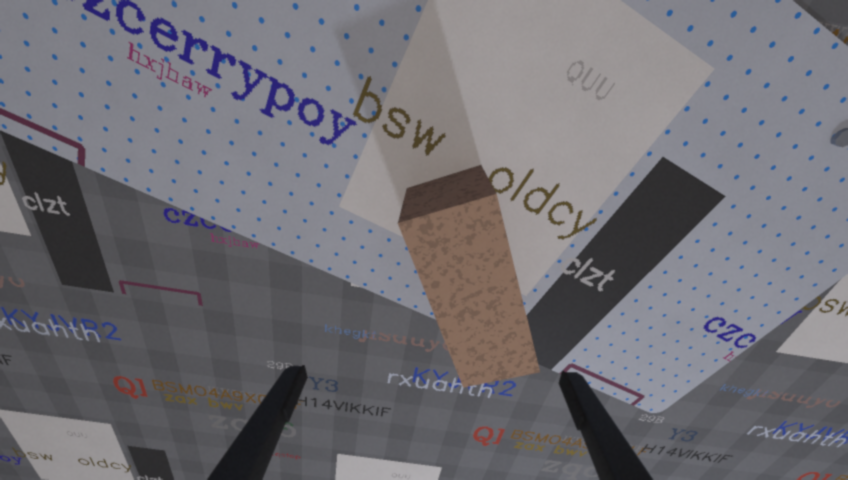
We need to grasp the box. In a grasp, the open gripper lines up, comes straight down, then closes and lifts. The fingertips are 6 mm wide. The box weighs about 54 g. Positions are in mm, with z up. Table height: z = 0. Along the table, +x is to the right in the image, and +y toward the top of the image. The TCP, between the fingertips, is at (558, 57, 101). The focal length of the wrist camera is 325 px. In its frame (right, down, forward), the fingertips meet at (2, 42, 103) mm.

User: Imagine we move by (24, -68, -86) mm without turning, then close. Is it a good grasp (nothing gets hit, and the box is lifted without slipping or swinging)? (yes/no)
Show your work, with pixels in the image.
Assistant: Open fingertips: (406, 339) and (531, 342)
Their height above the table: 15 mm
Way in: clear.
The fingers overlap it by 33 mm from their tips.
They meet a corner or a slope.
That's too steep for friction to hold.
Answer: no

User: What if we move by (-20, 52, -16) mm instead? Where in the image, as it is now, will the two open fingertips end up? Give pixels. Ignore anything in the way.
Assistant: (231, 198) and (504, 200)

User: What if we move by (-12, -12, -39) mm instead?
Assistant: (315, 318) and (497, 321)
